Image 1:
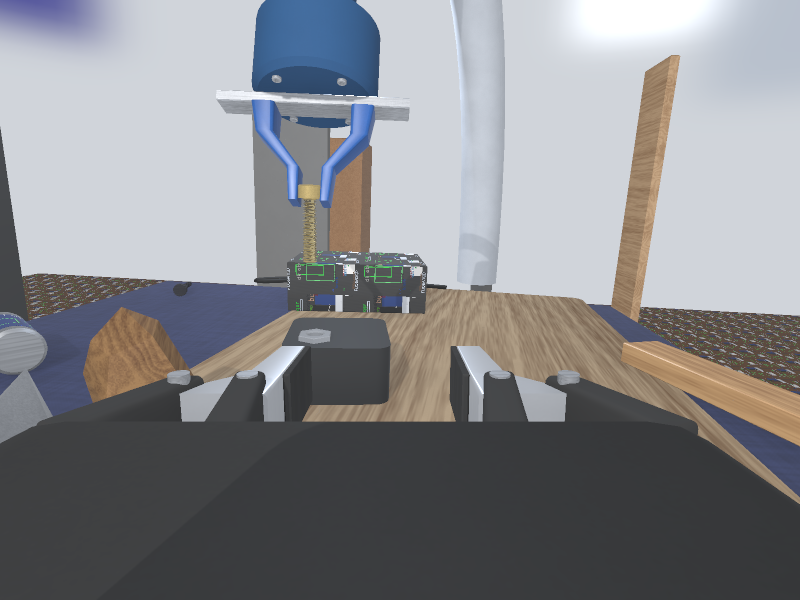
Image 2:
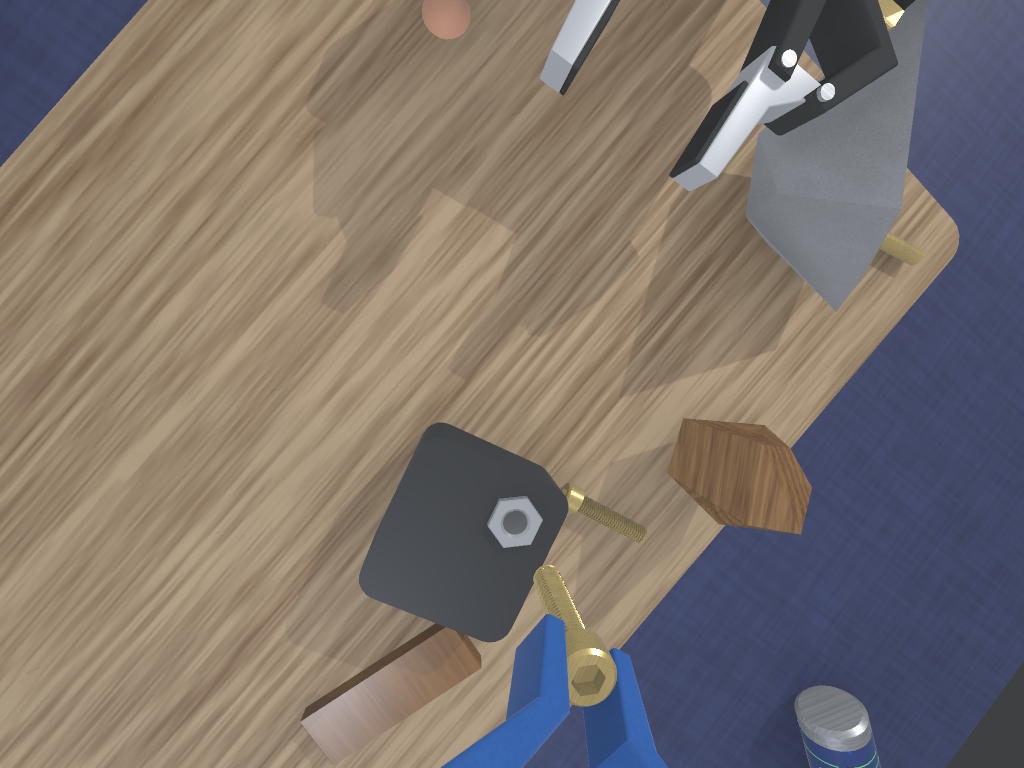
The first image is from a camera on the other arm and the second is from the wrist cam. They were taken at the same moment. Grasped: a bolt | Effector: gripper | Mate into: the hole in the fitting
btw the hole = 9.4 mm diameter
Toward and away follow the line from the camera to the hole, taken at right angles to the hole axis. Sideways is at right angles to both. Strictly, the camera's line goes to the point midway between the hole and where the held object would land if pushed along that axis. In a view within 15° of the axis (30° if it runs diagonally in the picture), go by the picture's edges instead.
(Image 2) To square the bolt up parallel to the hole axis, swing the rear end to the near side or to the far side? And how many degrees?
0°
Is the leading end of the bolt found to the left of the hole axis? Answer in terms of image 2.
no
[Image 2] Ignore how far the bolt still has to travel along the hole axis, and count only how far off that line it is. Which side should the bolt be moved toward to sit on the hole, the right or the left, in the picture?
left
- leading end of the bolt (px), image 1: (309, 261)
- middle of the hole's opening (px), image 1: (315, 333)
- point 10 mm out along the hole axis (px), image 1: (315, 317)
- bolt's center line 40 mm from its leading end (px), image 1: (309, 189)
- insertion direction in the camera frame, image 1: [-0.04, 0.98, 0.22]
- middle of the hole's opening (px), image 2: (515, 523)
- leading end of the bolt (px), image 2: (546, 577)
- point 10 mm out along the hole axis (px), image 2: (519, 534)
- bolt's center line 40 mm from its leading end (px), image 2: (585, 672)
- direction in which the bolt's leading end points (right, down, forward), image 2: [-0.12, -0.09, 0.99]
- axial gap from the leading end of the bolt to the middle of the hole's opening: 43 mm
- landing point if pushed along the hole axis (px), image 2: (524, 521)
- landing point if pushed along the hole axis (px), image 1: (310, 334)
